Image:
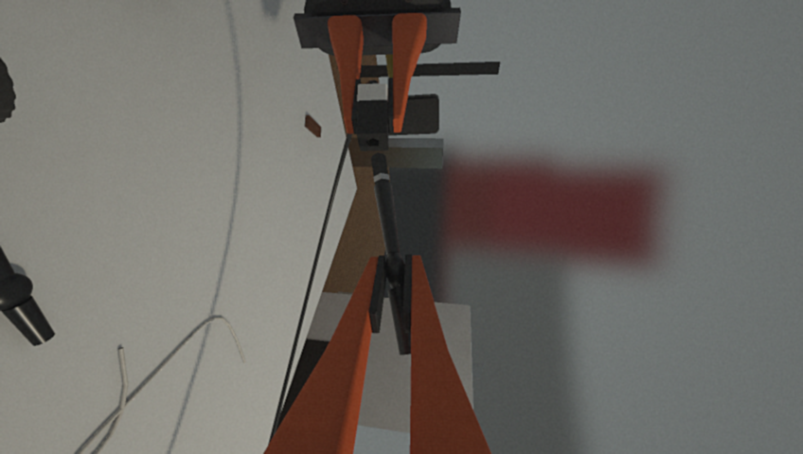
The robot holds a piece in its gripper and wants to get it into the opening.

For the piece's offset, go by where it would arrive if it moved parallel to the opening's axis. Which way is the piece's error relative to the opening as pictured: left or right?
Right

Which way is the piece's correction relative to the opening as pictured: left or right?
Left

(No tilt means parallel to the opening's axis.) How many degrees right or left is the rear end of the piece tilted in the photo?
8° right.

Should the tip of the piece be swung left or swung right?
It should be swung right.

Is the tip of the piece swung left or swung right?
It's swung left.
